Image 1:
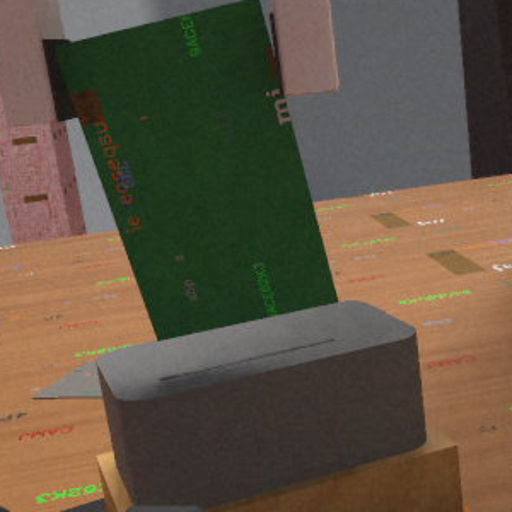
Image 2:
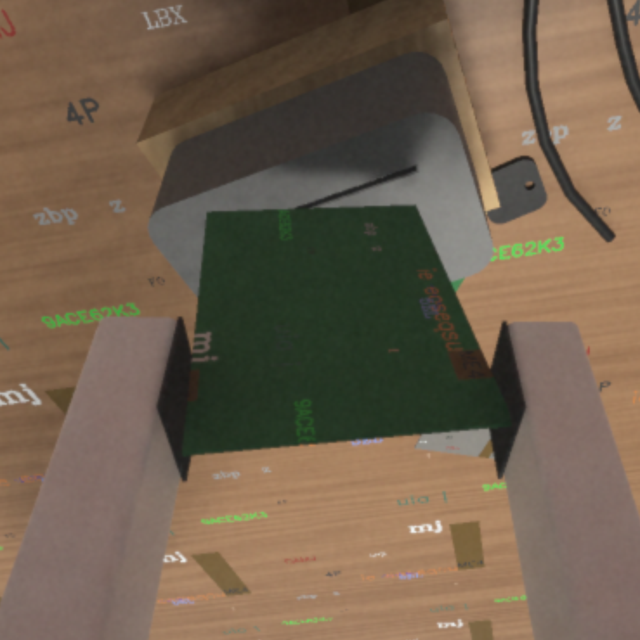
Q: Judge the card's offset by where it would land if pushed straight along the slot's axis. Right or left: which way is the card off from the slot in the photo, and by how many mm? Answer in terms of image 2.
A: Left, 3 mm
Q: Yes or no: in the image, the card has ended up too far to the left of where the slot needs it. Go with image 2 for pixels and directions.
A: Yes
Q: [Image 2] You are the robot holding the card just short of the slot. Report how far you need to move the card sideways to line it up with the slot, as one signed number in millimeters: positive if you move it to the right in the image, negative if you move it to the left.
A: +3 mm
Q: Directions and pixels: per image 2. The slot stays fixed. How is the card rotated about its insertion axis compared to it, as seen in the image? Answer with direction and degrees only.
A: clockwise 23 degrees
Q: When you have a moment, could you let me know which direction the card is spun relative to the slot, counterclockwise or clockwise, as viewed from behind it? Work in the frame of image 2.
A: Clockwise
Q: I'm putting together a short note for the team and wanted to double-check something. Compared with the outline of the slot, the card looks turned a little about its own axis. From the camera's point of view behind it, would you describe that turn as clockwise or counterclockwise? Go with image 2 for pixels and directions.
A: Clockwise
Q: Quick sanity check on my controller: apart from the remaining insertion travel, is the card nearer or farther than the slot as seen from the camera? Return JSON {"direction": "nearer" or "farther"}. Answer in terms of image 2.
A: {"direction": "nearer"}
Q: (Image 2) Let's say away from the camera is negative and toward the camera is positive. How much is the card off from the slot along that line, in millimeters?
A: +6 mm
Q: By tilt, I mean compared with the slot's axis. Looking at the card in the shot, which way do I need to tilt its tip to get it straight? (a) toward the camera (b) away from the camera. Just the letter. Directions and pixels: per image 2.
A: a
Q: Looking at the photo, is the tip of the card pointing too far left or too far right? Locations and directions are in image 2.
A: It's pointing too far left.
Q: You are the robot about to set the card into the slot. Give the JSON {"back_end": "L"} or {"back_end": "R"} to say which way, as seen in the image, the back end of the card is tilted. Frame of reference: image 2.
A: {"back_end": "R"}
